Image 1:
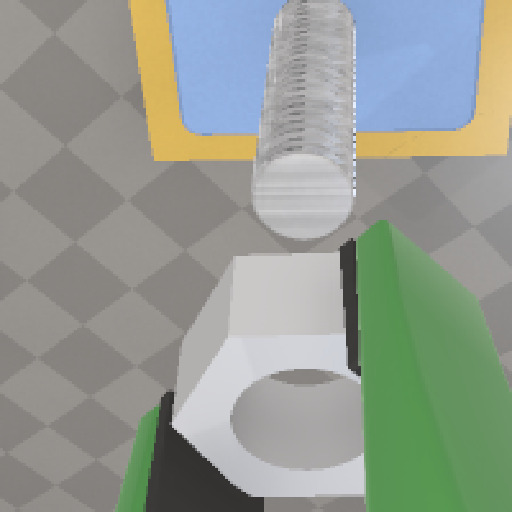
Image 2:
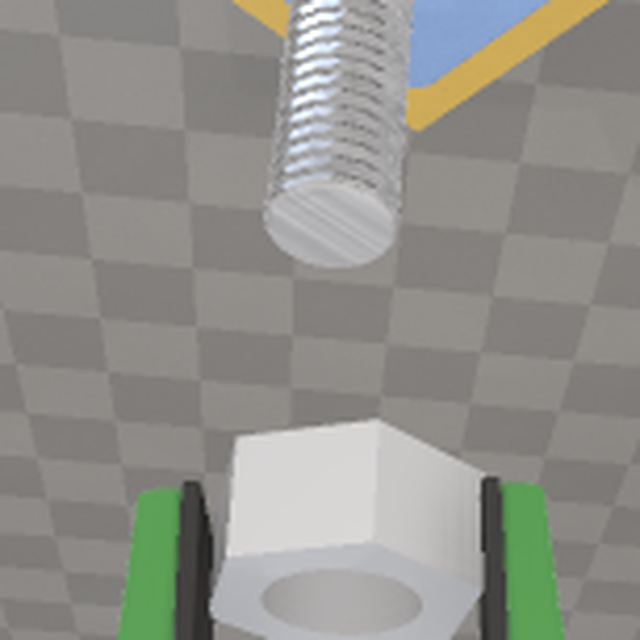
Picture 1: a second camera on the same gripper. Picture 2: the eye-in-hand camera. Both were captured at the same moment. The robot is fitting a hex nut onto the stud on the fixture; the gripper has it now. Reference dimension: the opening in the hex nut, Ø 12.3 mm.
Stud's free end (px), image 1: (302, 199)
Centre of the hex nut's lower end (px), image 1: (305, 337)
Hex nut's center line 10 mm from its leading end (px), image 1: (305, 420)
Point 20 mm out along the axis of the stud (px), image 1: (294, 316)
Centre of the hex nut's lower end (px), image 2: (348, 485)
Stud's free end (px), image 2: (330, 229)
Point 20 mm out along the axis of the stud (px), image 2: (313, 421)
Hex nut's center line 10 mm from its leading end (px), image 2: (342, 601)
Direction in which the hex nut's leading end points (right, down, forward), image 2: [0.02, -0.89, 0.46]
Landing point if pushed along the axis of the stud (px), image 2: (369, 219)
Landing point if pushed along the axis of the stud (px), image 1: (314, 172)

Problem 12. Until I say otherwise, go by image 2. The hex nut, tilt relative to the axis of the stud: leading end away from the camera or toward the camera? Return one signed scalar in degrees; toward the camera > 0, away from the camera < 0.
2

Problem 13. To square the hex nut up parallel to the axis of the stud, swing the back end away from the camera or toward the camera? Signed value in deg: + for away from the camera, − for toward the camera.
-2

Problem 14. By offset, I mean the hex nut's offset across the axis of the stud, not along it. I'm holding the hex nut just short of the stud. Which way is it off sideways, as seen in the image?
Right.

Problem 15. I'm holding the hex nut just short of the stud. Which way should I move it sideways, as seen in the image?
Left.

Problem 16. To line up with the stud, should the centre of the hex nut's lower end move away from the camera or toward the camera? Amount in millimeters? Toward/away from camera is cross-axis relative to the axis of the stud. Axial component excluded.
1.8 mm away

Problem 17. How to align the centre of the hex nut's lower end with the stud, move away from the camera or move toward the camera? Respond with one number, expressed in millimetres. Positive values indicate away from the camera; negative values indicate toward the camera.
1.8

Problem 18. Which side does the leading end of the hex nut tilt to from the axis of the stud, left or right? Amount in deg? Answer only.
1 deg left
